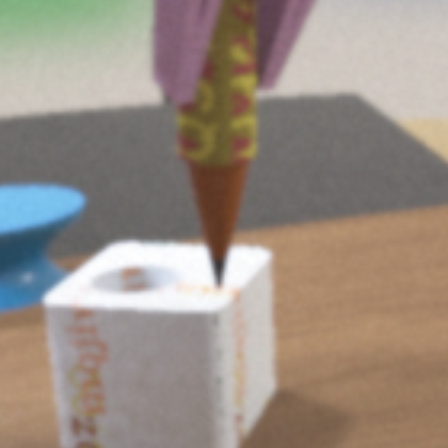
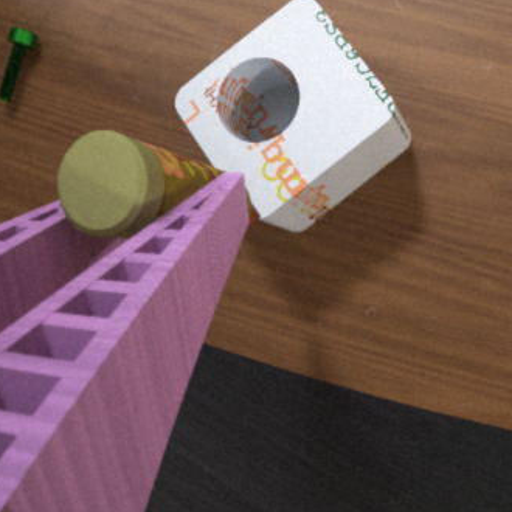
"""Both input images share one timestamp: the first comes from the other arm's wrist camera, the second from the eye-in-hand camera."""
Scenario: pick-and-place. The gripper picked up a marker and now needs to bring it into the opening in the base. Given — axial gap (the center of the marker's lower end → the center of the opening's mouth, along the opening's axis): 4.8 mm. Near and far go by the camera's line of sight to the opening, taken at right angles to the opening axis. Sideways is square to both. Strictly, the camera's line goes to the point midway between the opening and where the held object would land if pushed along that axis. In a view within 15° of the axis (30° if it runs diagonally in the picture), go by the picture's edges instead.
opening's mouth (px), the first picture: [136, 278]
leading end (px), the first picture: [218, 287]
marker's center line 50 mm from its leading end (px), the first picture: [216, 68]
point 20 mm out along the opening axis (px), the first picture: [130, 200]
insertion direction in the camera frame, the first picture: [0.04, 0.88, 0.47]
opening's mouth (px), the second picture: [257, 99]
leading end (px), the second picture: [257, 216]
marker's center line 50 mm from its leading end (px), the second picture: [182, 200]
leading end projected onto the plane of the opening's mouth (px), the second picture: [262, 218]
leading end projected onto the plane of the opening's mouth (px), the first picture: [220, 307]
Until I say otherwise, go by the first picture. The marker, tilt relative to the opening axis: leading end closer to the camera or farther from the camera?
farther
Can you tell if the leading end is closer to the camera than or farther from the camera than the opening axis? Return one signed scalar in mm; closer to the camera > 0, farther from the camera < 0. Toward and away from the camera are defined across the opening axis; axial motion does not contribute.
26.2
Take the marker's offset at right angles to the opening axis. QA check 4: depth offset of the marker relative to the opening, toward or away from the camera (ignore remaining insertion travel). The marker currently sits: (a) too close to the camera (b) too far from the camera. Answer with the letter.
a
